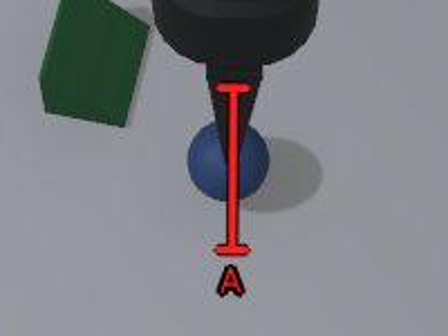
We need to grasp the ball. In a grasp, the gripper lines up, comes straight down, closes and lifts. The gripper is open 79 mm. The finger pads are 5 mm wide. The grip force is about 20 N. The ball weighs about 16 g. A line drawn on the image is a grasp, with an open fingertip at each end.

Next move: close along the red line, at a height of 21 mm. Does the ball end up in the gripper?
Yes.
